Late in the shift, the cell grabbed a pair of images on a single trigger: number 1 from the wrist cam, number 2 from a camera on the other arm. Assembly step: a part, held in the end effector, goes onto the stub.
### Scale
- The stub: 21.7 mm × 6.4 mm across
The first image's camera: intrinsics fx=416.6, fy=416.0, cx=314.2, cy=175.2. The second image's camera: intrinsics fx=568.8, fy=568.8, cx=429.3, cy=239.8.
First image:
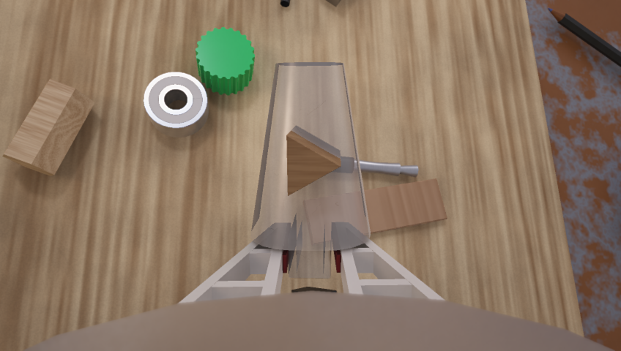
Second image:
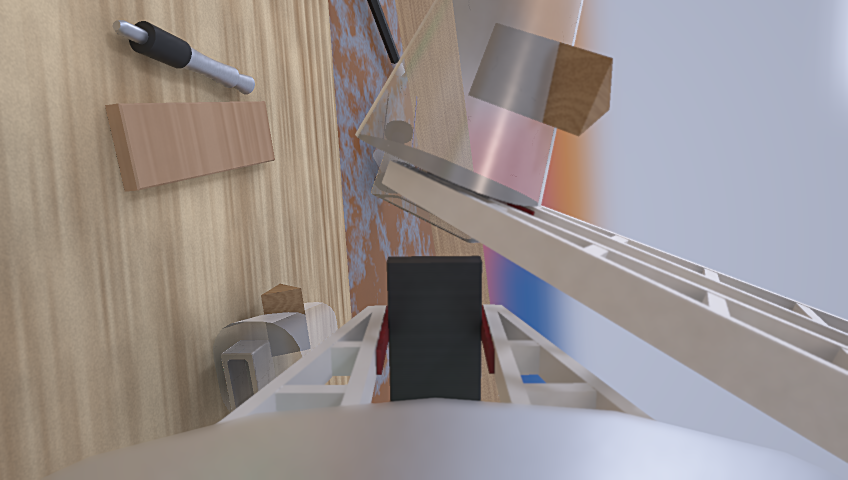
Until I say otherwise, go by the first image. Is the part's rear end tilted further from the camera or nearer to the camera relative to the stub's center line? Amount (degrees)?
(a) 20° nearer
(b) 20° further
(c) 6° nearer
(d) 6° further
a
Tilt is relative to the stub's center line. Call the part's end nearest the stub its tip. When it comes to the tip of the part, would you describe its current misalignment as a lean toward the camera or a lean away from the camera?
Away
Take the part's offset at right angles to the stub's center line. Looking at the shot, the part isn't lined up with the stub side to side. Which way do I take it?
Left
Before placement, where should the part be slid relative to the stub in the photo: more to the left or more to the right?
It should be slid more to the left.
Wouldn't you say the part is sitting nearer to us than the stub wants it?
No
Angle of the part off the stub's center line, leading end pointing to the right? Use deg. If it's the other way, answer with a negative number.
-7
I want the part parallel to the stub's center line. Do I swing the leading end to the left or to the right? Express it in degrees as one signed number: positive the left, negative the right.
-7
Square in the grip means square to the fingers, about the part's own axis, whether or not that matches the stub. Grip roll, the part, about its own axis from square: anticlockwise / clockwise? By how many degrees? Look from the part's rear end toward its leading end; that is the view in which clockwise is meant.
4° clockwise
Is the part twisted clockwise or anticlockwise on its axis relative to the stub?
Clockwise
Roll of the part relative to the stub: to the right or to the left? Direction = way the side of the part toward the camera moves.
Left
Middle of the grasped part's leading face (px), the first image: [312, 259]
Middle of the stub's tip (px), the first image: [312, 290]
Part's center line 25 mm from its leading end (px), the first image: [311, 185]
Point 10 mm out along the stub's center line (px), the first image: [308, 258]
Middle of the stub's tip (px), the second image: [434, 259]
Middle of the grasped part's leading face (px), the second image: [430, 217]
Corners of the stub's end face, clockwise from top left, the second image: [388, 256], [480, 255], [482, 262], [386, 263]
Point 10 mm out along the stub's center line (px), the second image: [434, 216]
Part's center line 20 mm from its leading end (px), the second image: [462, 134]
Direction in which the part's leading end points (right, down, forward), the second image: [-0.35, 0.91, 0.23]
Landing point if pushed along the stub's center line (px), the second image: [430, 257]
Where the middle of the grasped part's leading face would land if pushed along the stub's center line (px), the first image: [316, 289]
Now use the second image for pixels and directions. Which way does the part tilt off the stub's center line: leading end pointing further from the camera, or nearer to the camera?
Further
